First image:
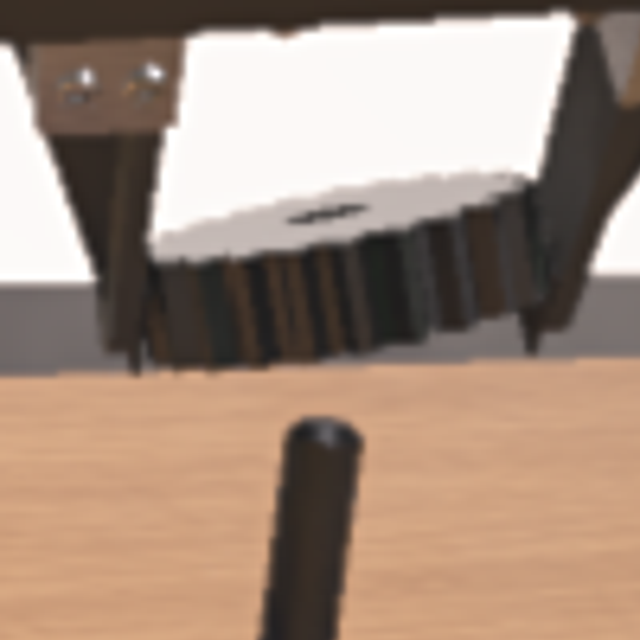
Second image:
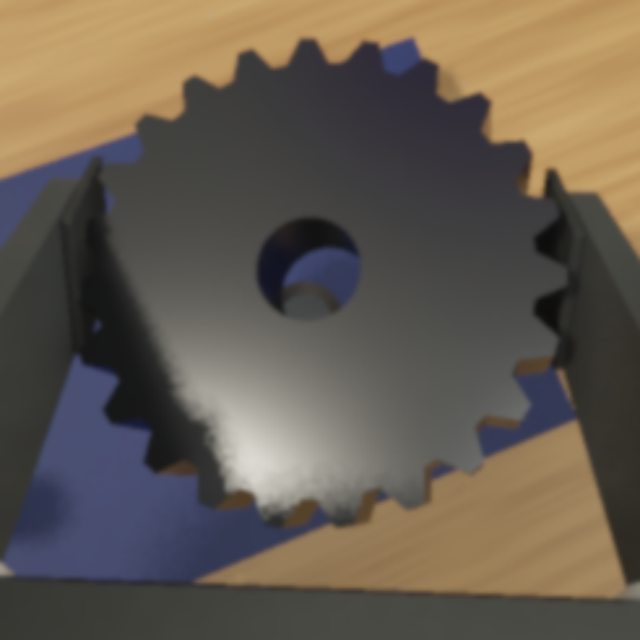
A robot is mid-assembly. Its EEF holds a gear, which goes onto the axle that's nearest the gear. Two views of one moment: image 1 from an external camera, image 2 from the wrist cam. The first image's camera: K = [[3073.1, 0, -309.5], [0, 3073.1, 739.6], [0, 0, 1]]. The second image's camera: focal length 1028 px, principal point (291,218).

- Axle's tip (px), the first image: (326,421)
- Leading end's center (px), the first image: (345,323)
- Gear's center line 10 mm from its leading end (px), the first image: (333,249)
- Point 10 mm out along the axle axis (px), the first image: (336,347)
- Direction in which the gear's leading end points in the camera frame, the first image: [0.21, 0.94, 0.26]
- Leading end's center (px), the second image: (328,294)
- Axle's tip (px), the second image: (305,320)
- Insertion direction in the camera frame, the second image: [-0.10, 0.20, 0.98]
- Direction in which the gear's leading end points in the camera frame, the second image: [0.18, 0.25, 0.95]
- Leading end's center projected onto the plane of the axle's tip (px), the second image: (315,306)
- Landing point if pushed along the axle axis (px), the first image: (332,418)
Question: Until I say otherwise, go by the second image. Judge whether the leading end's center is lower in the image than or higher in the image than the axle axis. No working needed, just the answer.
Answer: Higher
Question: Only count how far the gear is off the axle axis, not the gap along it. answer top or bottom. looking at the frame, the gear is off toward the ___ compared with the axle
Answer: top
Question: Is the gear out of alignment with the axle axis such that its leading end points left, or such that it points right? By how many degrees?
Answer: 16° right
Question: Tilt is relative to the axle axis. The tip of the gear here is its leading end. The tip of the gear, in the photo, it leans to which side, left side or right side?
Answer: right
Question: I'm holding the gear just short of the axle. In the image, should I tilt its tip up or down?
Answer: Up
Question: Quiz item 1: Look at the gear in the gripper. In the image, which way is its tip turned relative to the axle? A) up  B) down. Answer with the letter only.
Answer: B
